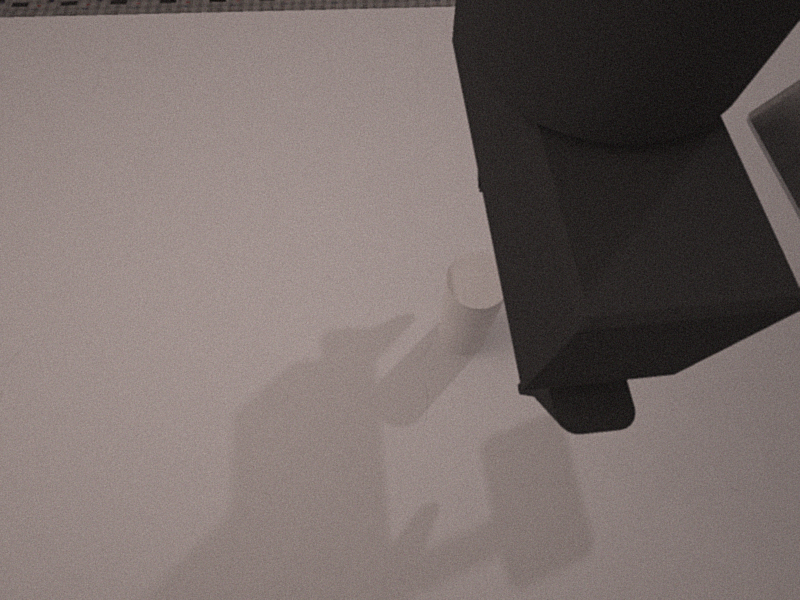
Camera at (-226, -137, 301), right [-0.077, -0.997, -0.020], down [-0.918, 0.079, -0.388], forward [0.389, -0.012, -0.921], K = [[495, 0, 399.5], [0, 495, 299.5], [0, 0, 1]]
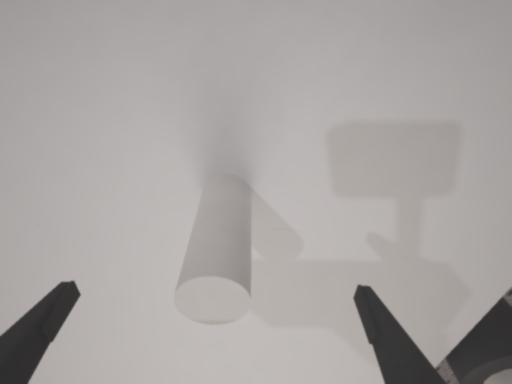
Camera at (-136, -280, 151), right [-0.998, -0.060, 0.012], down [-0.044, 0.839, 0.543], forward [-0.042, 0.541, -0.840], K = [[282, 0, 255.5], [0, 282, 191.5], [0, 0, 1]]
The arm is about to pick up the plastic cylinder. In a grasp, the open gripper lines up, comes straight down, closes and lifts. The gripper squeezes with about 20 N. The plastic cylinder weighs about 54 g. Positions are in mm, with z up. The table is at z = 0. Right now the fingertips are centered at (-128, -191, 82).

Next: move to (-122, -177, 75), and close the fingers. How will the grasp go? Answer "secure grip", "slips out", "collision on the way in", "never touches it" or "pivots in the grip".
secure grip

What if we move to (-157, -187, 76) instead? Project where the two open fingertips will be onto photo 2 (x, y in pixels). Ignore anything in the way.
(165, 284) and (418, 287)

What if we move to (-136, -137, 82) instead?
(127, 363) and (342, 364)
